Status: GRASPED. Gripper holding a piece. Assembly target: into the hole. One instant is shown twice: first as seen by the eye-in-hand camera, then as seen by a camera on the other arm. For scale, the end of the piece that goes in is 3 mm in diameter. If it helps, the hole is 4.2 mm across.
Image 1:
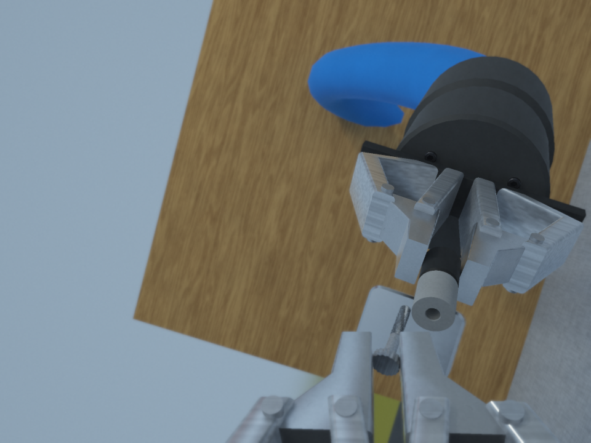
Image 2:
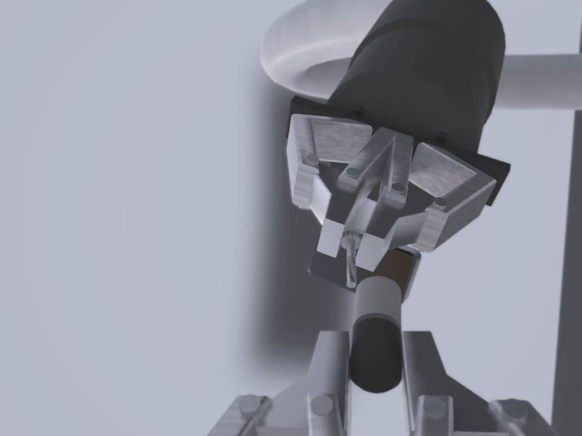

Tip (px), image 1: (405, 309)
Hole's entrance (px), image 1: (432, 314)
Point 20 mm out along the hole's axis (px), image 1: (424, 361)
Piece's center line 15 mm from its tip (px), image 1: (391, 348)
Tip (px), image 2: (351, 285)
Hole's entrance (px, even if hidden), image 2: (378, 292)
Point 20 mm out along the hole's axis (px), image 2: (380, 248)
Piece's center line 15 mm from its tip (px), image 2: (351, 249)
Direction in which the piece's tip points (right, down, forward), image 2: [-0.08, 0.67, -0.74]
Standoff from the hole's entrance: 10 mm
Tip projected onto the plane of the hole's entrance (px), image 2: (349, 308)
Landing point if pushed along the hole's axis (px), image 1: (410, 287)
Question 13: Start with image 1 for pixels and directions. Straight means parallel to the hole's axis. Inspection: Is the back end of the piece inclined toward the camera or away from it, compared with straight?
The back end is inclined 6° away from the camera.
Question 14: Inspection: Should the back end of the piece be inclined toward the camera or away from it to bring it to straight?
The back end should be inclined 6° toward the camera.
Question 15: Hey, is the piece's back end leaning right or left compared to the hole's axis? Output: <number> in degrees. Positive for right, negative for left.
-5
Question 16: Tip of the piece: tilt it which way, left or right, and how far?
5° to the left
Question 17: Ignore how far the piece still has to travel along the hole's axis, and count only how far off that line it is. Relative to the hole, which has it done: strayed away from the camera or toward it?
toward
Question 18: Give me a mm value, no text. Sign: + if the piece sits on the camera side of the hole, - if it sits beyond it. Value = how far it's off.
8
